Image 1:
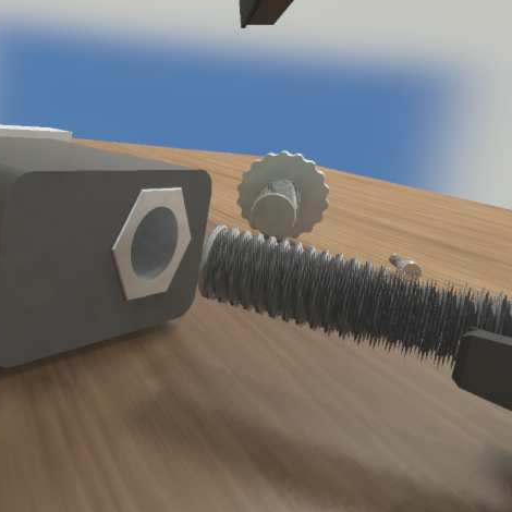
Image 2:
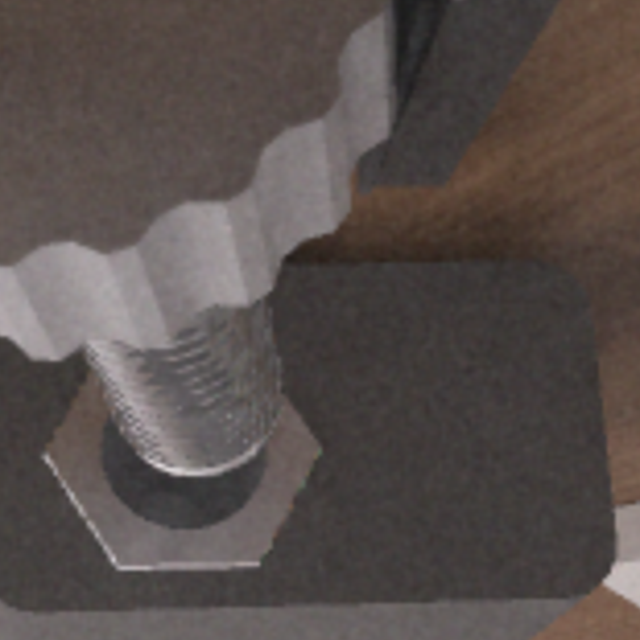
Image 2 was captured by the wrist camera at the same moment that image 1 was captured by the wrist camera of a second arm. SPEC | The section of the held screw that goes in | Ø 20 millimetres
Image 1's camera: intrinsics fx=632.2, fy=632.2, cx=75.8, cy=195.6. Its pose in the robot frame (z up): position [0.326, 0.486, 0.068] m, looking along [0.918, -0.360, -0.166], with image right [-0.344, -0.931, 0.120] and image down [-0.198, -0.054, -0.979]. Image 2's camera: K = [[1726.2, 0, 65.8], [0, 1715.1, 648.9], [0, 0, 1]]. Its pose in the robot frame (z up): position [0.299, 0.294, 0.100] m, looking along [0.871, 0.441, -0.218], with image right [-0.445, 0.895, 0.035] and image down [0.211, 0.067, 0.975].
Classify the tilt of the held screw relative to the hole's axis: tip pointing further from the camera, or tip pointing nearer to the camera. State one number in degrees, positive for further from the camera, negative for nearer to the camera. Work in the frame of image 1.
-13

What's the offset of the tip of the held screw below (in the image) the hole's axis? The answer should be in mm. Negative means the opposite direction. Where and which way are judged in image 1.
-0.3

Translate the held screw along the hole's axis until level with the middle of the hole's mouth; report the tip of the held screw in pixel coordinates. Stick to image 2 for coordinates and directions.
[185, 452]

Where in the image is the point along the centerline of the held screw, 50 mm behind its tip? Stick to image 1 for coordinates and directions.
[429, 319]

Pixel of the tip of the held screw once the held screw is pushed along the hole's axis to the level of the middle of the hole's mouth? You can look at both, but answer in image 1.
[155, 242]

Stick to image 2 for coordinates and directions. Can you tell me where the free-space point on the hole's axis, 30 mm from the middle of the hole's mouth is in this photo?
[208, 359]

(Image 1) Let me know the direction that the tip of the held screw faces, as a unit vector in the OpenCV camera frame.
[-0.84, -0.21, 0.50]

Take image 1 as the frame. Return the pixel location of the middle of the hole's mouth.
[155, 243]

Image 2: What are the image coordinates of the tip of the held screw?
[200, 400]

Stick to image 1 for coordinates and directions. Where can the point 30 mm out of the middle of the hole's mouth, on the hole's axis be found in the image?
[251, 274]

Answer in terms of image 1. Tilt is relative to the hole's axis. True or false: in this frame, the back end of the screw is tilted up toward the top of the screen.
True

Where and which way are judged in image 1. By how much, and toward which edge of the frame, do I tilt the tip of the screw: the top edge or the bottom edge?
2° toward the top edge

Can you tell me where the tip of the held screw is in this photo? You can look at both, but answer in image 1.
[211, 260]

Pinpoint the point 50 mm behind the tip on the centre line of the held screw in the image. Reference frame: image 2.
[130, 196]

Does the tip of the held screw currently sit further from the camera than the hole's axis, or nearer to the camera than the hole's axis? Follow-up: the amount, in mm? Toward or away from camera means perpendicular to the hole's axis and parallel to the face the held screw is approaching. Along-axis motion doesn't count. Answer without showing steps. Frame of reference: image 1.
nearer, 0.3 mm

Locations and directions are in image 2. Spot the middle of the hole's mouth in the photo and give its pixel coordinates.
[183, 450]
